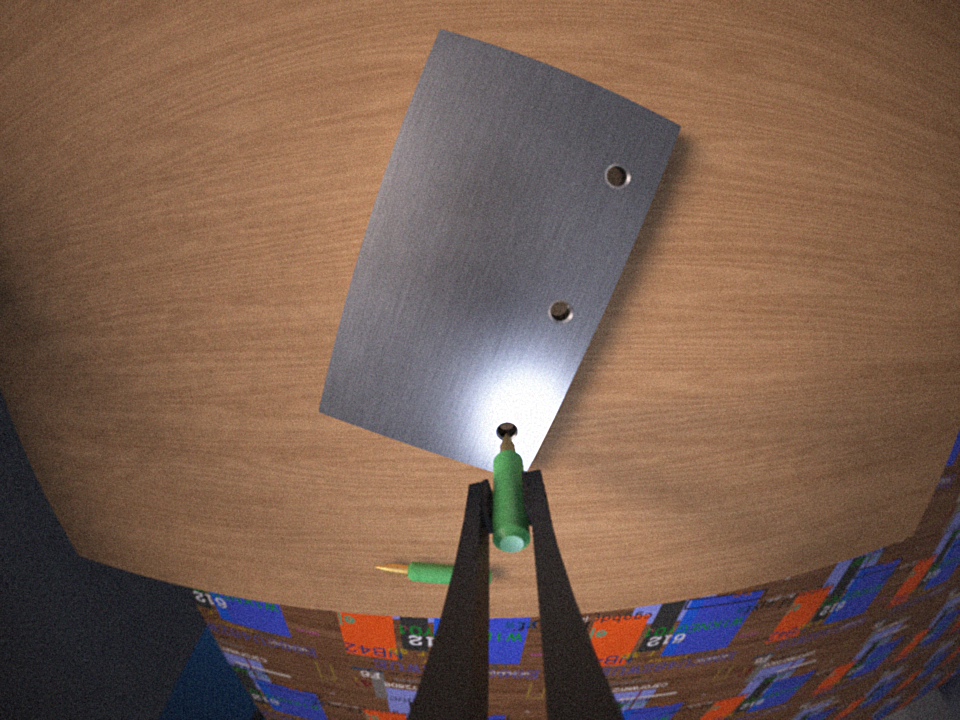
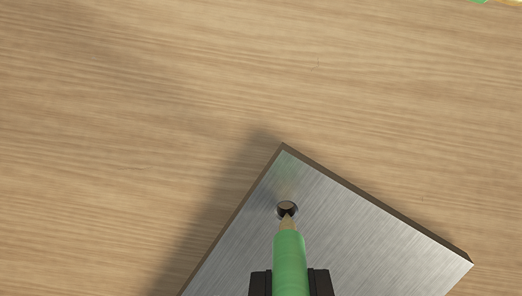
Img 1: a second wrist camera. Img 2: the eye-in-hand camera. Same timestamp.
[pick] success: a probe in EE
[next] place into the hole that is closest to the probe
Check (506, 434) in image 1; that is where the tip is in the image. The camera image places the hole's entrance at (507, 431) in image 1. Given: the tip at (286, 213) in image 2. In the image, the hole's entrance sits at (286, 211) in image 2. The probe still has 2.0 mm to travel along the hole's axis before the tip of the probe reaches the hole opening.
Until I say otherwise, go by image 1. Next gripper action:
It's lined up and straight, so slide it straight in.

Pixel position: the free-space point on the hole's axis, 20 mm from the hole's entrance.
(508, 460)

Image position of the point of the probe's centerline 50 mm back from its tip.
(510, 523)

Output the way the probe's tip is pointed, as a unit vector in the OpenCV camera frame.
[0.03, -0.36, 0.93]

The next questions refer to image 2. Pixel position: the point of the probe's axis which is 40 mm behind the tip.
(290, 284)

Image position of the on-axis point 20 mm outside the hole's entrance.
(287, 241)

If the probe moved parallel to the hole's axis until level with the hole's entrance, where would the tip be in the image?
(286, 211)

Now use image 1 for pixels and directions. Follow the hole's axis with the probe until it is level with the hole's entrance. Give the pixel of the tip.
(506, 431)

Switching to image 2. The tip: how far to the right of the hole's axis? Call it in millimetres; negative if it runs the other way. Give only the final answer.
0.2
